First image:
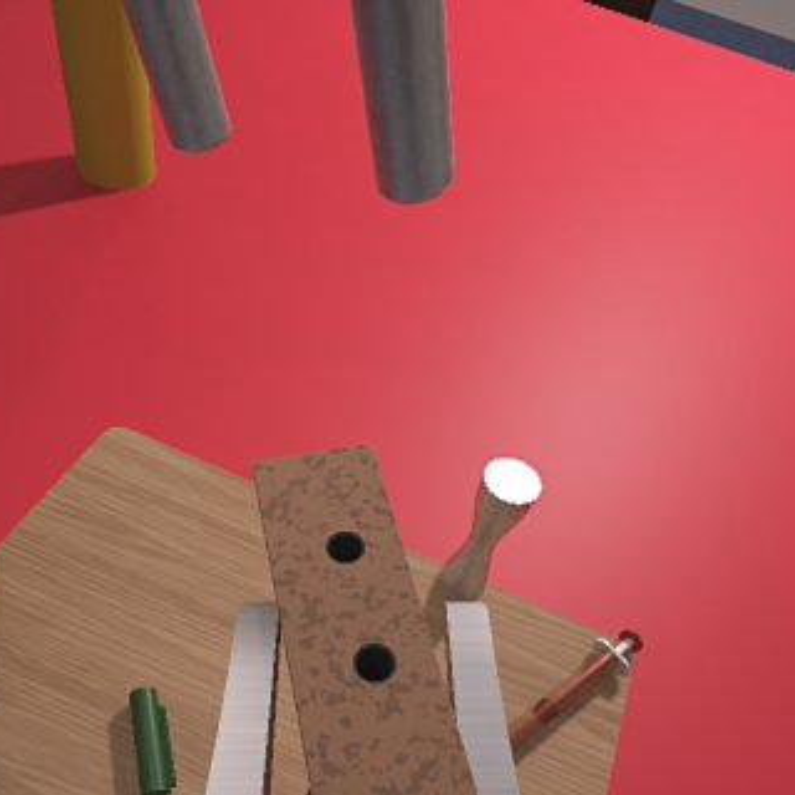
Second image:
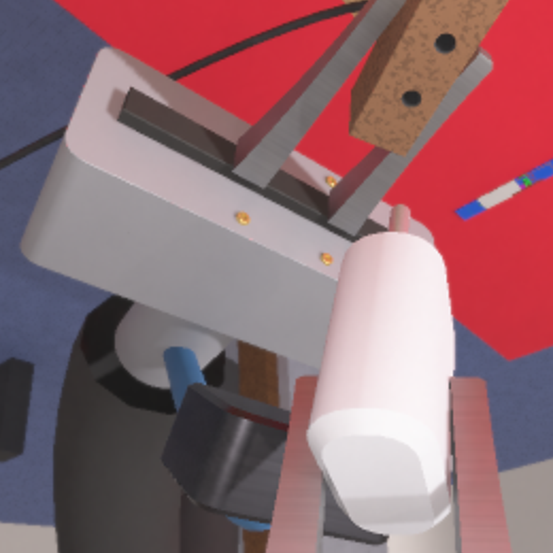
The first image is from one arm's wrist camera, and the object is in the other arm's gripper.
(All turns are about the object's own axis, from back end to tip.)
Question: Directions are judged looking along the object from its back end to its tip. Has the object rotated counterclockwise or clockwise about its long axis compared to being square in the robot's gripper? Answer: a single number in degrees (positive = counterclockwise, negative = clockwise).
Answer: 10.0

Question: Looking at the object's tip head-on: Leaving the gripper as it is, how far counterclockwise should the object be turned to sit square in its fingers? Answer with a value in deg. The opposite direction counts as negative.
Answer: 10.0
